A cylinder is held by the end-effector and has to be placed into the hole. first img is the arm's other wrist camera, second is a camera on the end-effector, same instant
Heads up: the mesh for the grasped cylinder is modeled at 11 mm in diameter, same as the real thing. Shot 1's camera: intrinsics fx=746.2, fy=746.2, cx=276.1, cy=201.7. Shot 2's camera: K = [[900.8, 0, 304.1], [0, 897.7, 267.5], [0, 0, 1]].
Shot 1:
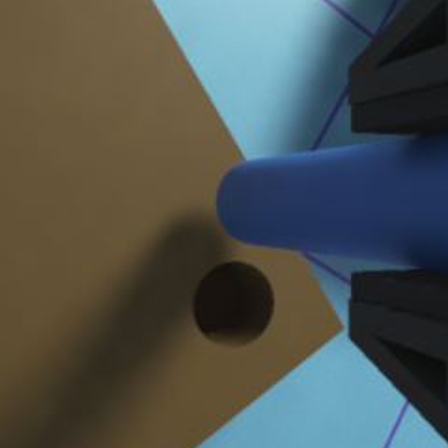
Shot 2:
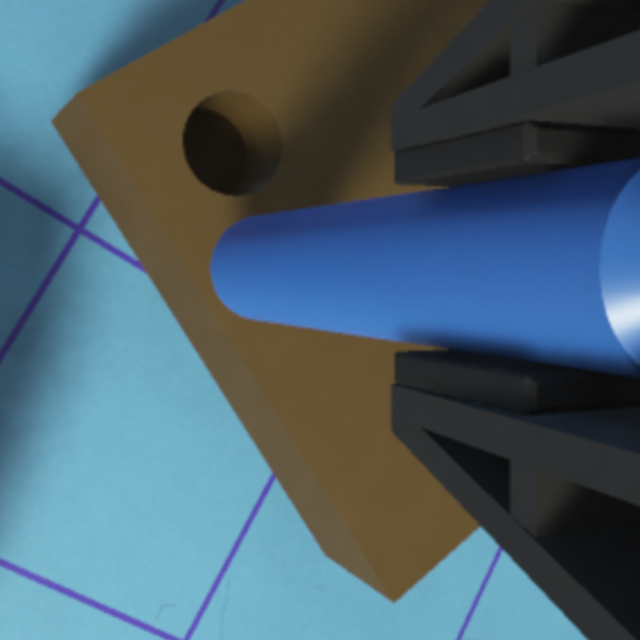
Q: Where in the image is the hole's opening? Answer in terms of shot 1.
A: (234, 304)
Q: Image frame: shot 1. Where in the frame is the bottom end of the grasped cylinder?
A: (252, 202)
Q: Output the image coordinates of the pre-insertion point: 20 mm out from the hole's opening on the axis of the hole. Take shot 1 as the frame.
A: (295, 326)
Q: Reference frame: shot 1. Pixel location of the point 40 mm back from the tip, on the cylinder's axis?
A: (432, 202)
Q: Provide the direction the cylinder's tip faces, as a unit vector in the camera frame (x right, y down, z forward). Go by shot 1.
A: [-0.40, 0.00, 0.92]
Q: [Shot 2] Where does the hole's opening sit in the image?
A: (233, 143)
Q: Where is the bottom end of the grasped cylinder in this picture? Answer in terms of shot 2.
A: (255, 267)
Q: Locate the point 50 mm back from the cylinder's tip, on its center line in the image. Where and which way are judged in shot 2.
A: (564, 267)
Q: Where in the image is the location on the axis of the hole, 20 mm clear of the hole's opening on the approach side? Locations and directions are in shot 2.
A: (303, 116)
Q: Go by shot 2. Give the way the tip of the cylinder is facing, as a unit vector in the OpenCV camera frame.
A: [-0.40, 0.00, 0.92]
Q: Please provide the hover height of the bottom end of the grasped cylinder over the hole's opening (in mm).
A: 6.9 mm
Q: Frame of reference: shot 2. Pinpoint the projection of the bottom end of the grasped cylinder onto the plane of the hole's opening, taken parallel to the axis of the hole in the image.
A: (234, 267)
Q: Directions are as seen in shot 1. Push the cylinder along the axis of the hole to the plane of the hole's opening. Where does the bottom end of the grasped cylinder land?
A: (233, 202)
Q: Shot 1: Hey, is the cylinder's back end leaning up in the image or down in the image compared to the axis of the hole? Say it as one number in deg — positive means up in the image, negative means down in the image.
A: 0.0
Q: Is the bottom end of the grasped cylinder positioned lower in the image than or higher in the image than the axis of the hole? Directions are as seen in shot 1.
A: higher
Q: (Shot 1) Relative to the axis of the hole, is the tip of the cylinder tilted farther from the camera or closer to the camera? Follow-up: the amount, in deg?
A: 0.0 degrees
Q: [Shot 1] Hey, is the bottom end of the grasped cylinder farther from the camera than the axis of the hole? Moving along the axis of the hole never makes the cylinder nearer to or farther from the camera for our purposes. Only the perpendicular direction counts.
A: no
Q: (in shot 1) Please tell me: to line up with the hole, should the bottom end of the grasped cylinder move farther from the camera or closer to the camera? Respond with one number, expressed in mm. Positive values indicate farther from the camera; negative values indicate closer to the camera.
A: 2.9
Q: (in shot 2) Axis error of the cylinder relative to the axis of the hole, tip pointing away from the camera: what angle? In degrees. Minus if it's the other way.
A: 0.0
